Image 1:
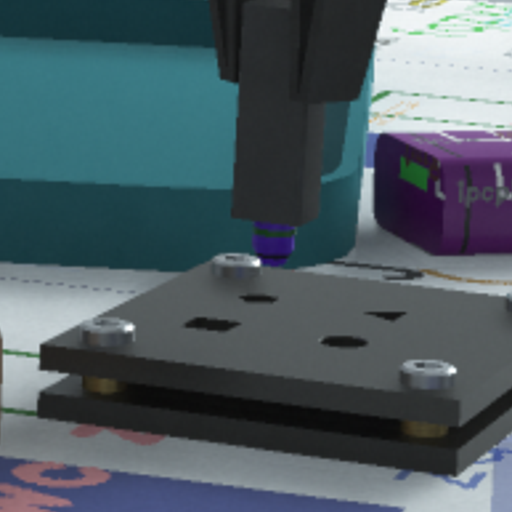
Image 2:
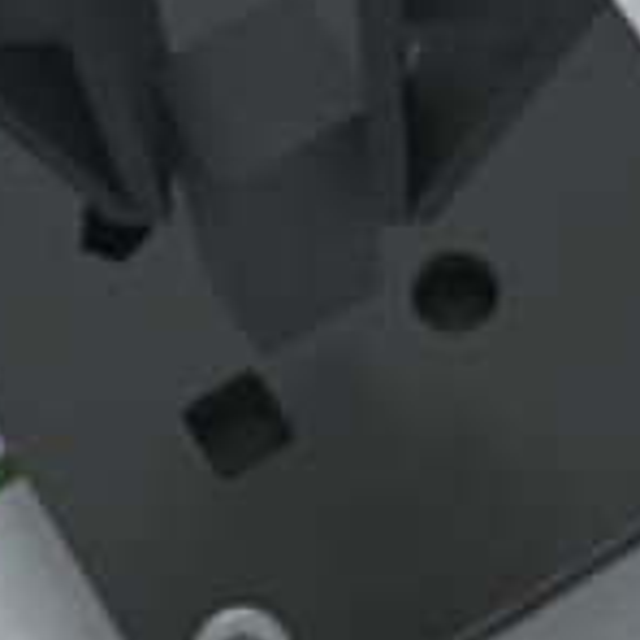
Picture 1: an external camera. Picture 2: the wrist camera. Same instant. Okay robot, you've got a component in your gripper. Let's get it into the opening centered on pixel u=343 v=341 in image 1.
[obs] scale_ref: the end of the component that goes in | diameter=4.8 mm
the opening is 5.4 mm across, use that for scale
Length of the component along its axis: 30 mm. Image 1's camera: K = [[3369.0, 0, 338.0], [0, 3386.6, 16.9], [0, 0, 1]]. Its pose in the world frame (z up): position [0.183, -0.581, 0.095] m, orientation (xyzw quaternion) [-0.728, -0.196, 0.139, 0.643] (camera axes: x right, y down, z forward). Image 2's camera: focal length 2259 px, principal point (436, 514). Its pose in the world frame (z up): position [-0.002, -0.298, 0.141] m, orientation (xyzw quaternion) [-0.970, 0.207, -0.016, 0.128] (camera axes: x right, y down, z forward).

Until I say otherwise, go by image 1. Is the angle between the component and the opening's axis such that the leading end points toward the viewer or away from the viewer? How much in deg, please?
away, 1°
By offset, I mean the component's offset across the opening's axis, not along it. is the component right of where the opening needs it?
no
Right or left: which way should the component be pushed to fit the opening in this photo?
It should be pushed to the right.
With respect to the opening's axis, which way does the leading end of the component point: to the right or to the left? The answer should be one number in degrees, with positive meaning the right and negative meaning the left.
-1
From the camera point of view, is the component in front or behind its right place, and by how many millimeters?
Behind, 5 mm
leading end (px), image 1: (272, 263)
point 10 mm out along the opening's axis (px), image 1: (348, 253)
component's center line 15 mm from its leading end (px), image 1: (280, 132)
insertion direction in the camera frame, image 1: [-0.05, 0.99, 0.14]
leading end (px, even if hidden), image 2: (298, 305)
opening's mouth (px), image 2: (455, 292)
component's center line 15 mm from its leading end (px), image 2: (281, 207)
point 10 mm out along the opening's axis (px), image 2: (453, 231)
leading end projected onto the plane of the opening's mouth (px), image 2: (307, 346)
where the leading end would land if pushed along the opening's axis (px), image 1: (269, 327)
